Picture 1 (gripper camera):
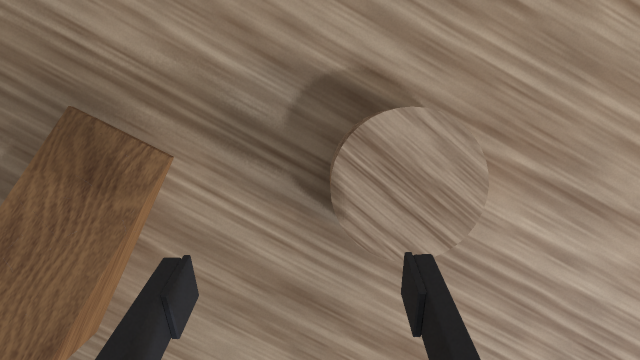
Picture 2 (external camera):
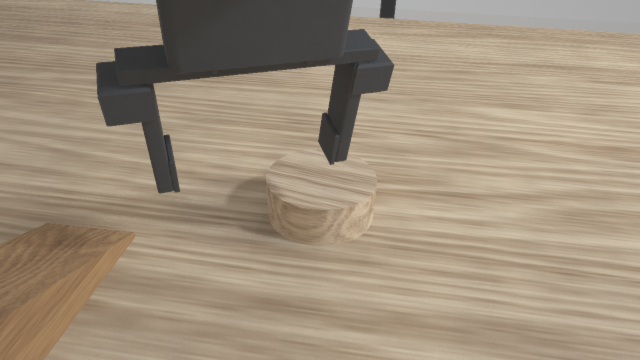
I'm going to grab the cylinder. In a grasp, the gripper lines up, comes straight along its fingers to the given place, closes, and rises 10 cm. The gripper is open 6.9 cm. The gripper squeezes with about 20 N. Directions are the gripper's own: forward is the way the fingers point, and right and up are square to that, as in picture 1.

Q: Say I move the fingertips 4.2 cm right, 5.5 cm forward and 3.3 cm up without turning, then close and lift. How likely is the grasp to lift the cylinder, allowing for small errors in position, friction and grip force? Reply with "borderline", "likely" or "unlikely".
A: likely

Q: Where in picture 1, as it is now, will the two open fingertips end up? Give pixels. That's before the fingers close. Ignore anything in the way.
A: (319, 129) and (478, 126)
